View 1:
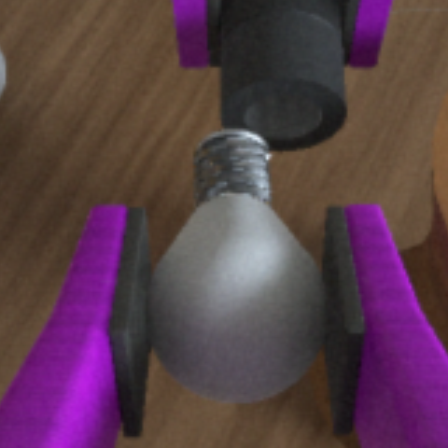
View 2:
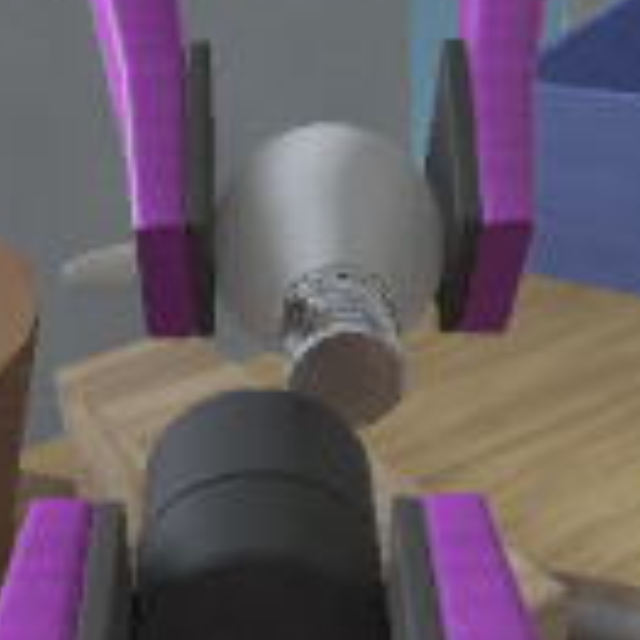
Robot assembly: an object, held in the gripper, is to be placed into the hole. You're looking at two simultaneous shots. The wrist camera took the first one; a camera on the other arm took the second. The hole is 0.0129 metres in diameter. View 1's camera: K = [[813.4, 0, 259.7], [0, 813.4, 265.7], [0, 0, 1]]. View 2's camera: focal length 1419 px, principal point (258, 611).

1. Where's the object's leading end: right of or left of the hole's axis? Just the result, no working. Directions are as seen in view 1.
Left

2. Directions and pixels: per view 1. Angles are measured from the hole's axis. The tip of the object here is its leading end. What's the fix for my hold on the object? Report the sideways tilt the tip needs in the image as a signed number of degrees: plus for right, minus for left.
1.6°

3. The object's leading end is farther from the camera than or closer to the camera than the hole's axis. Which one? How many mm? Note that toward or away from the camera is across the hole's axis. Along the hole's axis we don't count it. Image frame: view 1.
5.6 mm closer

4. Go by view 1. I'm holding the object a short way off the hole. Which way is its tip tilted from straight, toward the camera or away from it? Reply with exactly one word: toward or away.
away

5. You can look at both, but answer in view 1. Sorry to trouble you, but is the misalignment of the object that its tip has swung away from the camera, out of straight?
Yes
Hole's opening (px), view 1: (283, 117)
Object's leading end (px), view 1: (231, 150)
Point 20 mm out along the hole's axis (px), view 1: (287, 224)
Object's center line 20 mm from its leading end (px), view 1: (235, 265)
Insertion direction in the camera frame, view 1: [-0.02, -0.91, 0.41]
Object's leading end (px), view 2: (347, 381)
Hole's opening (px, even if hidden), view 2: (257, 486)
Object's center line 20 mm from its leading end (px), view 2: (332, 279)
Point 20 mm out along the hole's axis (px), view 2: (256, 376)
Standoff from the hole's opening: 9.7 mm
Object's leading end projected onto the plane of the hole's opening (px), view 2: (353, 437)
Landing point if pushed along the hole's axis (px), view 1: (230, 98)

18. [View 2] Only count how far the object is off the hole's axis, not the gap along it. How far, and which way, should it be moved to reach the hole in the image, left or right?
9.0 mm left

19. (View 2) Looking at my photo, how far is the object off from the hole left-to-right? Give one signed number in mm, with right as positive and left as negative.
+9.0 mm
